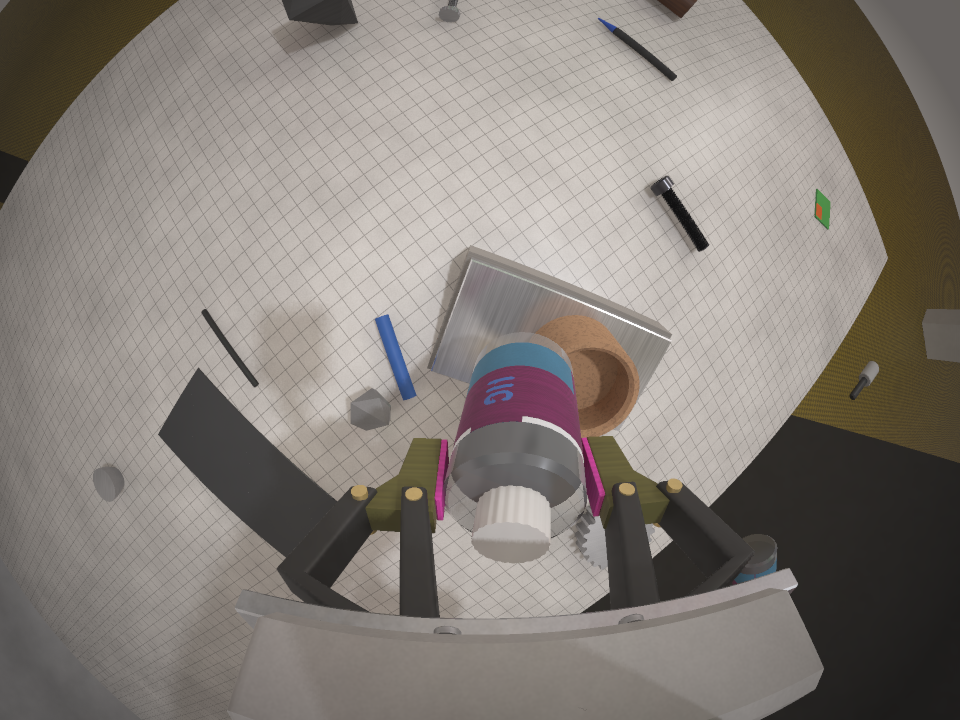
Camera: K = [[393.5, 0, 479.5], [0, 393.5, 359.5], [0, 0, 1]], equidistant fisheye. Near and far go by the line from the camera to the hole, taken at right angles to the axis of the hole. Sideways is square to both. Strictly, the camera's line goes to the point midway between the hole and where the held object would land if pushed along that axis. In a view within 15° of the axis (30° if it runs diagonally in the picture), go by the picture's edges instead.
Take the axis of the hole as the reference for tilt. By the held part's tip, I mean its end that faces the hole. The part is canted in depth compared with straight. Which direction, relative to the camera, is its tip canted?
Toward the camera
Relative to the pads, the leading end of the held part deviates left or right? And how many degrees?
right, 7 degrees
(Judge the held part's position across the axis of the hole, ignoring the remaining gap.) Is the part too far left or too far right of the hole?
left
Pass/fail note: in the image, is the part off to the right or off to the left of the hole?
Off to the left
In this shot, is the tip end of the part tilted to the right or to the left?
It's tilted to the right.
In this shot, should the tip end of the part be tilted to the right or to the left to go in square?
It should be tilted to the left.
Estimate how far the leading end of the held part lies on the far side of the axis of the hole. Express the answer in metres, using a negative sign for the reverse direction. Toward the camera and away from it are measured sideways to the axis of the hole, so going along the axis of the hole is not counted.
-0.025
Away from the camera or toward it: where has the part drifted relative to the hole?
Toward it
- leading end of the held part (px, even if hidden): (523, 374)
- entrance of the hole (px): (586, 394)
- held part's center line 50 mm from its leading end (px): (517, 459)
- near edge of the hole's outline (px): (574, 354)
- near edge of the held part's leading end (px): (508, 336)
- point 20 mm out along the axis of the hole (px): (597, 418)
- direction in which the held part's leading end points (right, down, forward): [0.12, -0.51, 0.85]
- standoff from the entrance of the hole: 0.007 m
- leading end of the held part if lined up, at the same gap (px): (590, 403)
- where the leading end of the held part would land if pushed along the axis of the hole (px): (521, 366)
